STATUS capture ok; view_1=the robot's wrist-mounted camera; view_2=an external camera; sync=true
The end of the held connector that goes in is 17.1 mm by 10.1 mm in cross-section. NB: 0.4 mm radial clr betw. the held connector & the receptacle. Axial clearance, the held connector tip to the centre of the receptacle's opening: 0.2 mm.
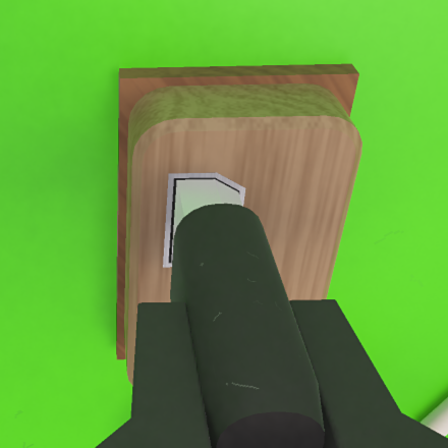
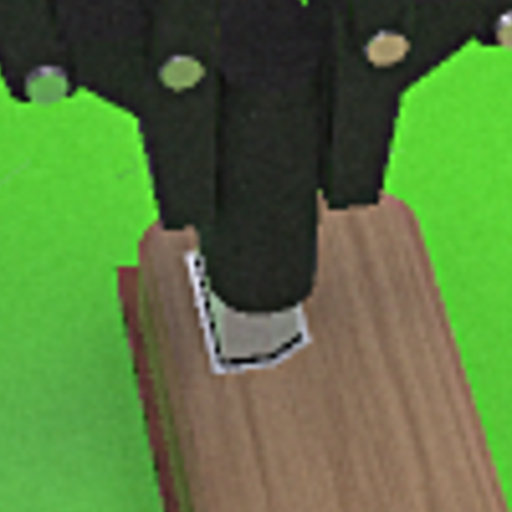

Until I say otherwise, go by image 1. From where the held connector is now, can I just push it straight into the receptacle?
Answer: Yes. It's lined up and straight, so slide it straight in.
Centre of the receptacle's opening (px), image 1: (203, 221)
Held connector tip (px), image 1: (204, 221)
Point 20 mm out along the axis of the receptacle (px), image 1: (222, 304)
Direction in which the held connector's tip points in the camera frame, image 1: [0.00, -0.58, 0.82]
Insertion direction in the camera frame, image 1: [0.00, -0.58, 0.81]
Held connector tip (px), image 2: (249, 304)
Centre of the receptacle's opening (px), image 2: (249, 307)
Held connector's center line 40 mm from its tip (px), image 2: (257, 75)
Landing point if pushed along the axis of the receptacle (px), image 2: (249, 305)
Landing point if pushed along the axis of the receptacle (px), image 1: (203, 220)
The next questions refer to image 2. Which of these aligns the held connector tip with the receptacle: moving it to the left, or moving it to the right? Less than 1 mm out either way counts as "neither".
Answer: neither
